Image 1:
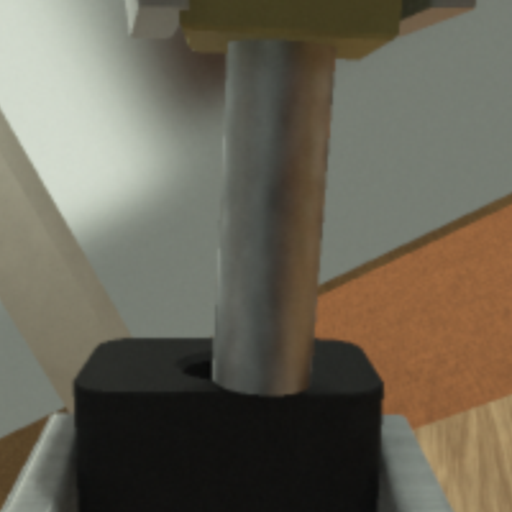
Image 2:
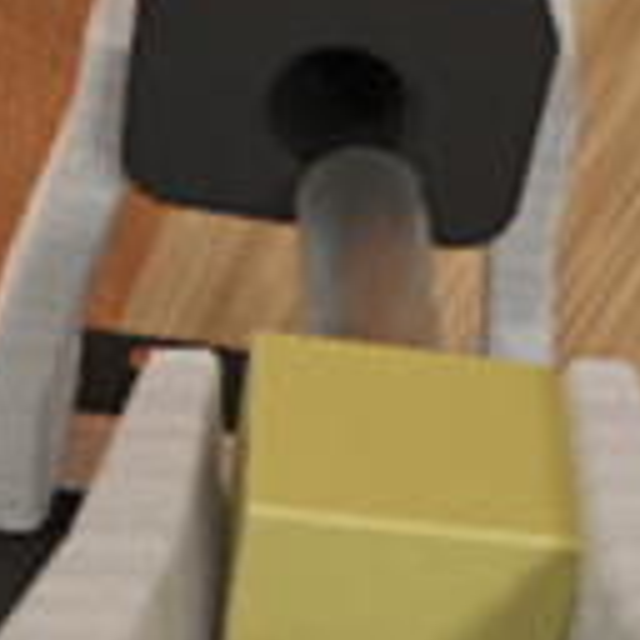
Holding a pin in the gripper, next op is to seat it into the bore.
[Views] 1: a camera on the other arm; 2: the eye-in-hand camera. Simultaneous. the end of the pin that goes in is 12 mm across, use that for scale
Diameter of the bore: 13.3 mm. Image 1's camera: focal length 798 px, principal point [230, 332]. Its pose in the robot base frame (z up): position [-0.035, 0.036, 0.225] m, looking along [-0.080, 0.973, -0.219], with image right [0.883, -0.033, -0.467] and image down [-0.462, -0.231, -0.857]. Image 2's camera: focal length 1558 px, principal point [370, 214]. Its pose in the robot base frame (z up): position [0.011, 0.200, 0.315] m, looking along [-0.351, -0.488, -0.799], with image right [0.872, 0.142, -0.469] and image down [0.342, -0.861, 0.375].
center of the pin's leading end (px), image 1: [261, 379]
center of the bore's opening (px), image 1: [233, 364]
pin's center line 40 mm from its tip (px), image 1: [282, 31]
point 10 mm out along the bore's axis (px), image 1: [233, 289]
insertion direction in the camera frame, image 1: [-0.01, 0.97, 0.23]
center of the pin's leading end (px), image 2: [360, 203]
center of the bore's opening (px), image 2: [339, 117]
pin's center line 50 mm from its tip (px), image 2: [386, 573]
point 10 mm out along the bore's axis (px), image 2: [337, 168]
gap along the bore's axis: 0 mm
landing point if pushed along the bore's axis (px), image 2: [360, 200]
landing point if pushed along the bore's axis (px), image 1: [261, 383]
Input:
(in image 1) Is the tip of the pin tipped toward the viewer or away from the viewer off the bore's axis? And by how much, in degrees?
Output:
away, 0.4°
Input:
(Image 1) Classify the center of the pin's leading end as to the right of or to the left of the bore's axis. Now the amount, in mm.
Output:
right, 4 mm
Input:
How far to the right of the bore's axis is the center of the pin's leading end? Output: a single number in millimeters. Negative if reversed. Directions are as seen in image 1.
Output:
+4
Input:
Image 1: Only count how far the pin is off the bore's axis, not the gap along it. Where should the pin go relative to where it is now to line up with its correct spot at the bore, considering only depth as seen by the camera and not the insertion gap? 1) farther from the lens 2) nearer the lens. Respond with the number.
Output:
1
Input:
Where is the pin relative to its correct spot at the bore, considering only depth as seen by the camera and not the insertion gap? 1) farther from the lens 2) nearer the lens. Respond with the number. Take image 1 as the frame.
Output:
2
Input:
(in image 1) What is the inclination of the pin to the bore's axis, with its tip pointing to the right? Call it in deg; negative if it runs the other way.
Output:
-2.5
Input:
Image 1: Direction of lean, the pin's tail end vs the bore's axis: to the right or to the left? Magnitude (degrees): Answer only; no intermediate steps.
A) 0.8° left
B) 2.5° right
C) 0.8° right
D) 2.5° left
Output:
B
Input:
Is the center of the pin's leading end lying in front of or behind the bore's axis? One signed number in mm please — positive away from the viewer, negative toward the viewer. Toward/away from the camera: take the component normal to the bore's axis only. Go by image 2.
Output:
+9
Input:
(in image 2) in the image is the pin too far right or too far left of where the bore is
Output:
too far right
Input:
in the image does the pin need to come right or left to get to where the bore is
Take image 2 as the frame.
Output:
left
